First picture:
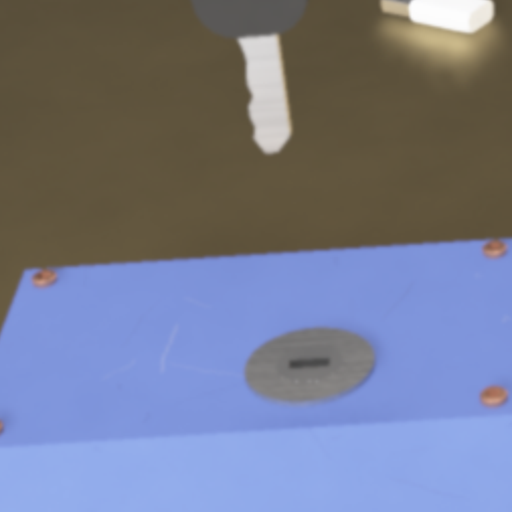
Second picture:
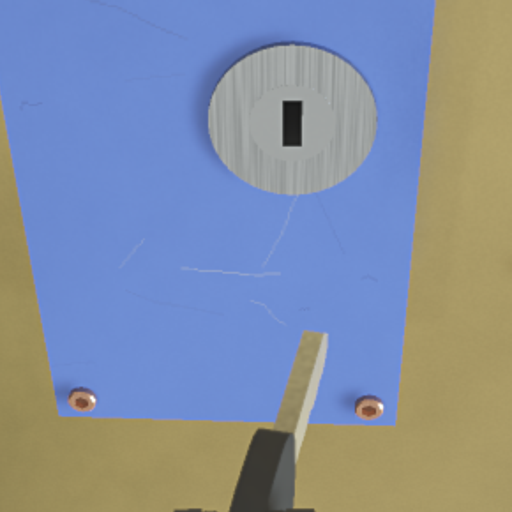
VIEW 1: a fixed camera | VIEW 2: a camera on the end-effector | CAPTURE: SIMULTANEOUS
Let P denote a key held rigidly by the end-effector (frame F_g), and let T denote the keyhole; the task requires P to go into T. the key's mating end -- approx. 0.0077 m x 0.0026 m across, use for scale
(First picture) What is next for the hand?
Swing the key's rear end 10° to the near side, pivoting on its tip. Move the key 0.6 mm right and 5.0 mm to the far side. Then push it straight in.
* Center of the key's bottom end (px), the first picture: (272, 150)
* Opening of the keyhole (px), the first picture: (309, 363)
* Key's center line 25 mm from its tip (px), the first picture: (254, 20)
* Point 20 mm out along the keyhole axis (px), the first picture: (296, 280)
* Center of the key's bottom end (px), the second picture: (317, 338)
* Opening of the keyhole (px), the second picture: (292, 123)
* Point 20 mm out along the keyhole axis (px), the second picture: (287, 195)
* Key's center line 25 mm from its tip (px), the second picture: (275, 483)
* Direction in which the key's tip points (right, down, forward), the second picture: [0.24, -0.69, 0.68]
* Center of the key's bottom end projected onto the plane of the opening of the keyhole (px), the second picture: (324, 123)
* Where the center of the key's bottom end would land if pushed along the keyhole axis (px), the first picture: (308, 377)
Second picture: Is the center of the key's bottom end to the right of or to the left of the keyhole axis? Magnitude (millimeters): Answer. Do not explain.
Right, 5.0 mm
